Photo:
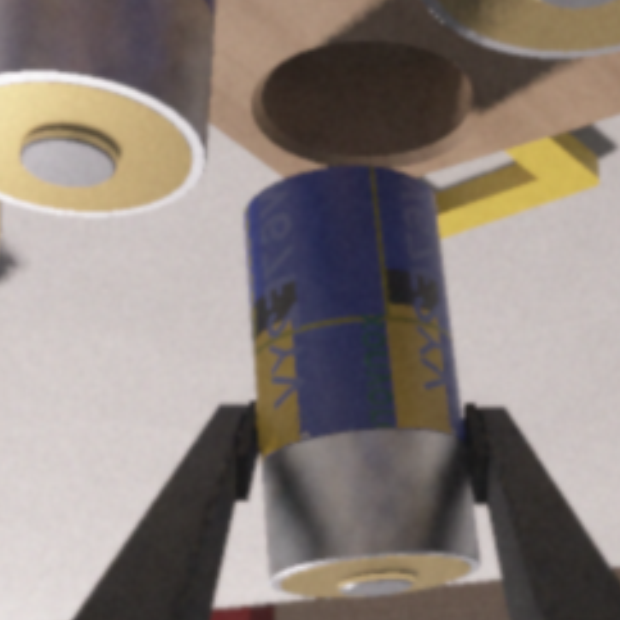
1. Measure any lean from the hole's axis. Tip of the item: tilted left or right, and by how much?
Left by 6.0°
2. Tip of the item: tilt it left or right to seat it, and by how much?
Right by 6.0°
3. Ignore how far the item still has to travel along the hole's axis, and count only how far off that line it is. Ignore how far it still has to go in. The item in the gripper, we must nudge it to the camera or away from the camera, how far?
To the camera, 5.0 mm.
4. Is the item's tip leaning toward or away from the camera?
It's leaning toward the camera.
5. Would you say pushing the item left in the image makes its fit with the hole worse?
Yes
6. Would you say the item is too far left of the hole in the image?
Yes
